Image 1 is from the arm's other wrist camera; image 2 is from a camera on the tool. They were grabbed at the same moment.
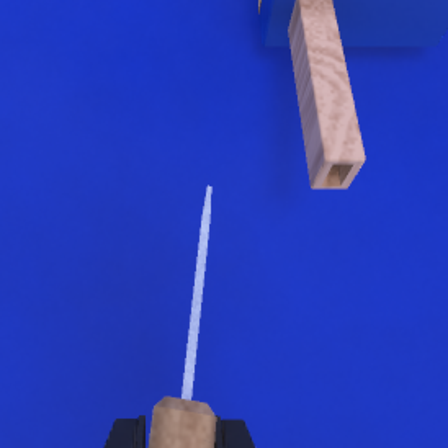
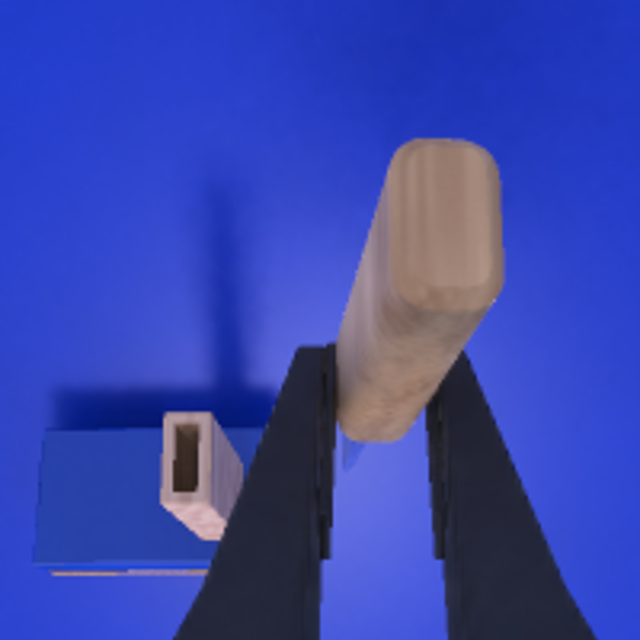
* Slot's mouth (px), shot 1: (337, 175)
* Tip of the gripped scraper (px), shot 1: (208, 193)
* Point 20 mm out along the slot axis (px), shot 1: (350, 255)
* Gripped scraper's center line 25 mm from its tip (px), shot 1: (197, 297)
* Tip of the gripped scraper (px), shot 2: (344, 445)
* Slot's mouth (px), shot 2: (186, 457)
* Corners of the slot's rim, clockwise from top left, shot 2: (175, 422), (199, 422), (197, 492), (172, 492)
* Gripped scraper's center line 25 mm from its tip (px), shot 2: (358, 415)
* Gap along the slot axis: 4.5 mm
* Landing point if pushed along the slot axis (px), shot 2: (345, 450)
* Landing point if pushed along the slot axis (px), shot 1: (208, 177)

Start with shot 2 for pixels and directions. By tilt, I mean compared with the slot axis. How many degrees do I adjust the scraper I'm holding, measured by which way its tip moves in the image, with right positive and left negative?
8°

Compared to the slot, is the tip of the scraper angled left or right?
Left.

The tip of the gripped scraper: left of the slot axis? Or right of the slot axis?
Right

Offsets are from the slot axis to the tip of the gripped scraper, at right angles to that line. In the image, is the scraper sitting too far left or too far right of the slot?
Right

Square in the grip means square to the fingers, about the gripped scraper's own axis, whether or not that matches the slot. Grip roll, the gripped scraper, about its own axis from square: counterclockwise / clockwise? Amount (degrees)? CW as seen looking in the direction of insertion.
0 degrees

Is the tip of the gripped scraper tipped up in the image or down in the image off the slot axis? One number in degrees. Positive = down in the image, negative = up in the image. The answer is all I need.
1

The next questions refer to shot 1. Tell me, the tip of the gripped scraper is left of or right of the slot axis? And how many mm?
Left, 33.5 mm
